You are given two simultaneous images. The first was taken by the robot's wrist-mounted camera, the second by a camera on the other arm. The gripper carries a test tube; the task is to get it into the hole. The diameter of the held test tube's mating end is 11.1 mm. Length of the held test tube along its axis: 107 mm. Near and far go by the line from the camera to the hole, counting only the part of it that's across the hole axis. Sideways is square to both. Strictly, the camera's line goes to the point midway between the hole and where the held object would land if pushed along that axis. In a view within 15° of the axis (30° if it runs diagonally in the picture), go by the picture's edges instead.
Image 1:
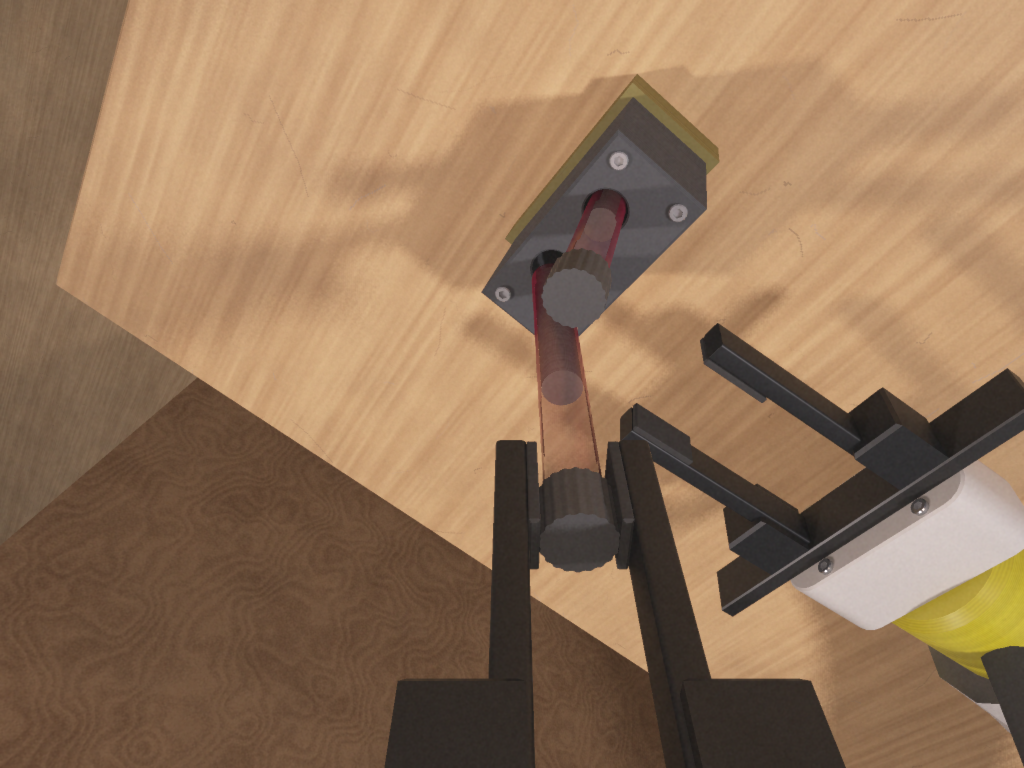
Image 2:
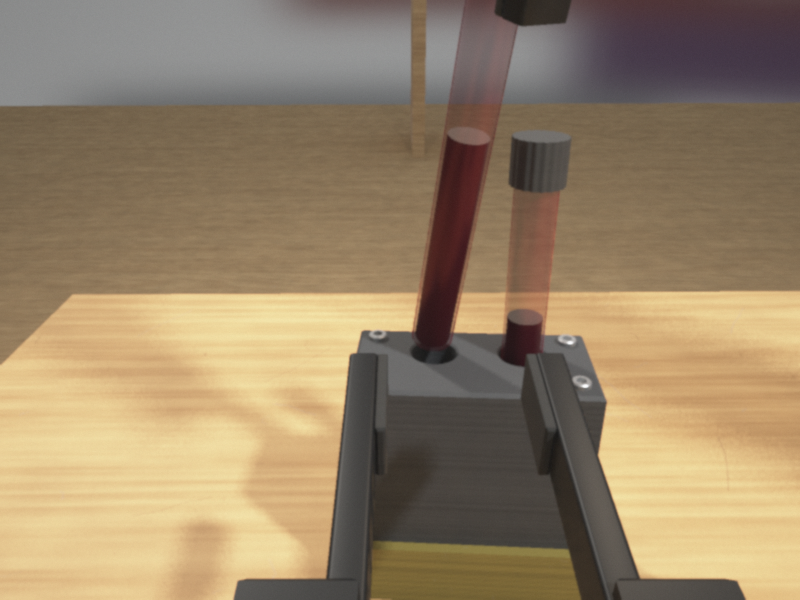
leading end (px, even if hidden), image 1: x=550, y=279
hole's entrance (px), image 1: x=552, y=270
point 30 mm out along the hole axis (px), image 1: x=532, y=313
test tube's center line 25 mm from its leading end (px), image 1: x=554, y=318
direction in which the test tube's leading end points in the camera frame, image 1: [0.00, -0.54, 0.84]
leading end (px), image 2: x=431, y=339
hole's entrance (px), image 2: x=433, y=351
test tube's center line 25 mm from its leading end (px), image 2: x=445, y=264
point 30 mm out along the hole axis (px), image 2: x=436, y=250
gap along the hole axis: 4.3 mm
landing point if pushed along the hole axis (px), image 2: x=431, y=352
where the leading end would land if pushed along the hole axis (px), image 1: x=552, y=273
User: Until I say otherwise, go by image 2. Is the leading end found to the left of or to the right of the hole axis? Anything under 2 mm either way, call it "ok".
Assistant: ok
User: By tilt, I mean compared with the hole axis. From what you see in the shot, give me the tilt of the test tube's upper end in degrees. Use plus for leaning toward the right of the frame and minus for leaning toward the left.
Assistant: 7°
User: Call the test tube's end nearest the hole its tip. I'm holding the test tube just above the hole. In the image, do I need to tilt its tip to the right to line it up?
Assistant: Yes
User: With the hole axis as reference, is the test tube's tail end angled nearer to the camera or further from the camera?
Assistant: nearer
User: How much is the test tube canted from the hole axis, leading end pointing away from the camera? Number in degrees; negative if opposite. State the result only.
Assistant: +11
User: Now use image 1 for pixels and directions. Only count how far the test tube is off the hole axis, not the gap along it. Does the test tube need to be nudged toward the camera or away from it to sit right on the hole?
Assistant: Toward it
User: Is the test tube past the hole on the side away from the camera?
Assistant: Yes
